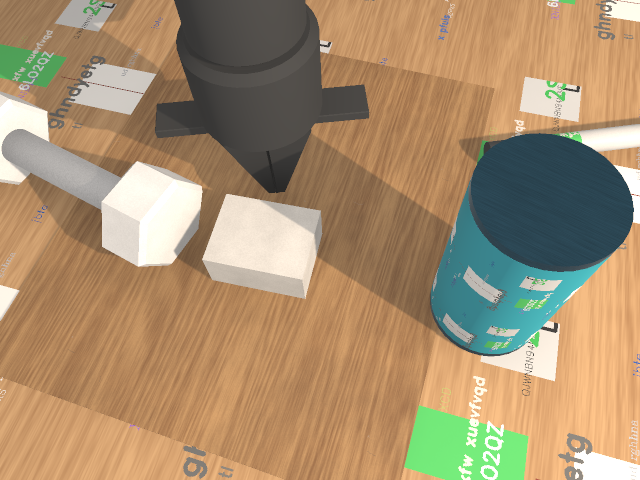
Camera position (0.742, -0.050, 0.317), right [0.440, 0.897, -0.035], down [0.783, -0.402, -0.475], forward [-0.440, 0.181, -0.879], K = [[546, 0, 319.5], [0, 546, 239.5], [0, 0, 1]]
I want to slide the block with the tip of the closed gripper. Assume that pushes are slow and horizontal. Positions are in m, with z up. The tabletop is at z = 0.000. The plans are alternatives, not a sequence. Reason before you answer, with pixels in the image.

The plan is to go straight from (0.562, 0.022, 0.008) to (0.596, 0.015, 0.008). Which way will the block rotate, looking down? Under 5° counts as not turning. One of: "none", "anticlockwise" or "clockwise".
Center of mass: (265, 245)
Path: (313, 206) to (327, 250)
Looking along the push, its line passes 0.037 m left of the center of mass.
Pushing on the left turns it clockwise.
Answer: clockwise

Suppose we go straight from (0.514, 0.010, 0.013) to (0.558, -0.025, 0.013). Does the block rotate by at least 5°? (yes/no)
Center of mass: (265, 245)
Path: (268, 156) to (245, 225)
Looking along the push, its line passes 0.018 m right of the center of mass.
Pushing on the right turns it counterclockwise.
Answer: yes

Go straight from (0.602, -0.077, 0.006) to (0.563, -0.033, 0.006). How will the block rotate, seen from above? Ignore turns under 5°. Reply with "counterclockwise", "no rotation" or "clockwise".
Center of mass: (265, 245)
Path: (195, 321) to (238, 241)
Looking along the push, its line passes 0.021 m left of the center of mass.
Pushing on the left turns it clockwise.
Answer: clockwise

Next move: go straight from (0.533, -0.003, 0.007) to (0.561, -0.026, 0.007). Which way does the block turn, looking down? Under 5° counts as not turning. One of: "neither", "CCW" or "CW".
Center of mass: (265, 245)
Path: (262, 188) to (247, 233)
Looking along the push, its line passes 0.016 m right of the center of mass.
Pushing on the right turns it counterclockwise.
Answer: CCW

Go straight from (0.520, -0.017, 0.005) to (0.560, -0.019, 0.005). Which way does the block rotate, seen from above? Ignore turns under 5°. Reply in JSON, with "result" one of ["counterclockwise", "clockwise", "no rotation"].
Center of mass: (265, 245)
Path: (236, 184) to (257, 229)
The line of the push goes through the center of mass.
The fingertip meets that side 37° from head-on, so it slides along it, and the force ends up right of the center of mass.
That turns it counterclockwise.
Answer: {"result": "counterclockwise"}
